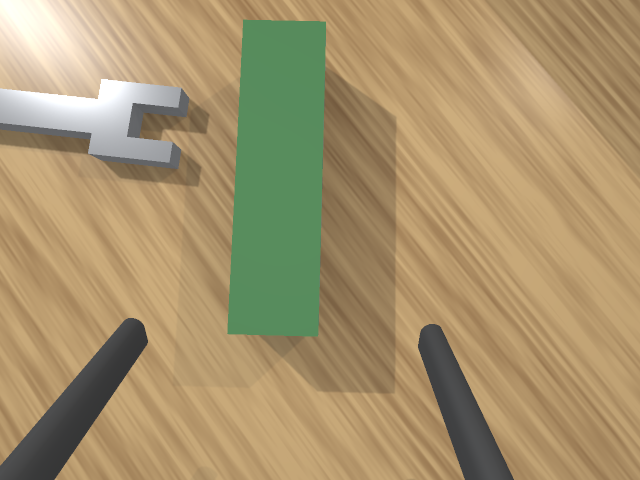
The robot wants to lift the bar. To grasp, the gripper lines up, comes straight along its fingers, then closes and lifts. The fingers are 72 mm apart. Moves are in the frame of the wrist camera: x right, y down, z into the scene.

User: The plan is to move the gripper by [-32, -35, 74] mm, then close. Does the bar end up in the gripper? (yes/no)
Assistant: no
